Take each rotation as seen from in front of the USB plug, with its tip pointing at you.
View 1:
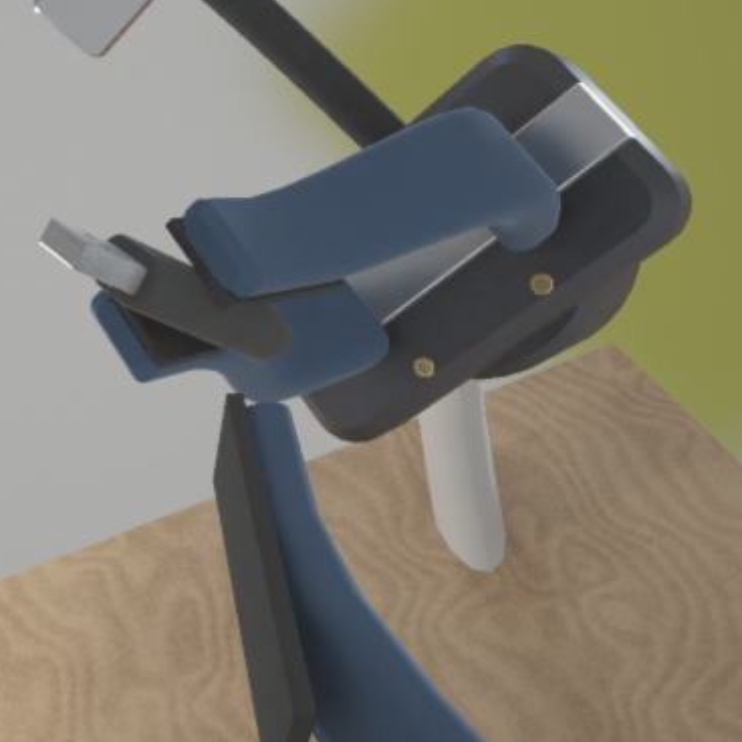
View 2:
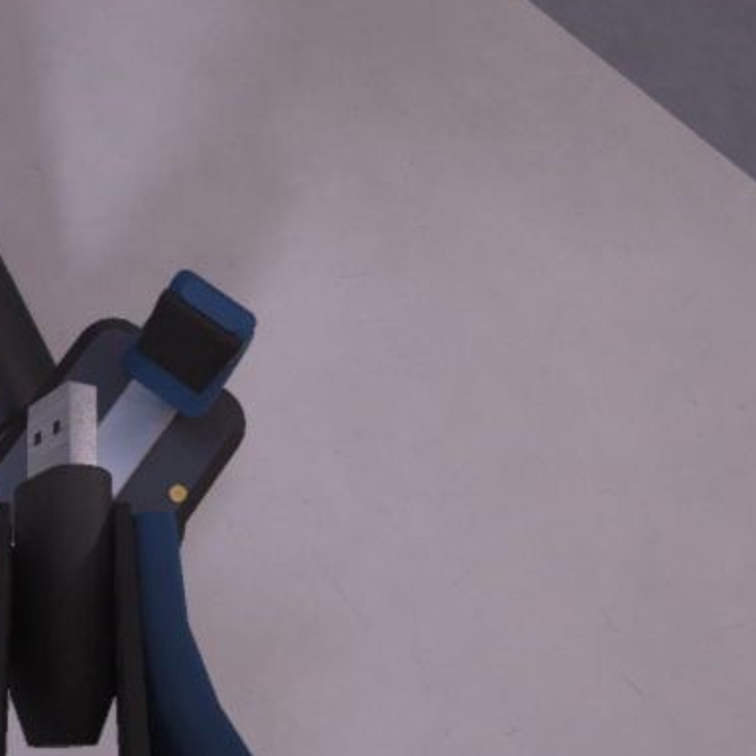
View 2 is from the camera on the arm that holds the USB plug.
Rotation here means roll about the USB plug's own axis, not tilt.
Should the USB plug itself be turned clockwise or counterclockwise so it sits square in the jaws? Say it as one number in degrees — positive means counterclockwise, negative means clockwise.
-29

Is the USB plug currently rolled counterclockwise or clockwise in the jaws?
counterclockwise
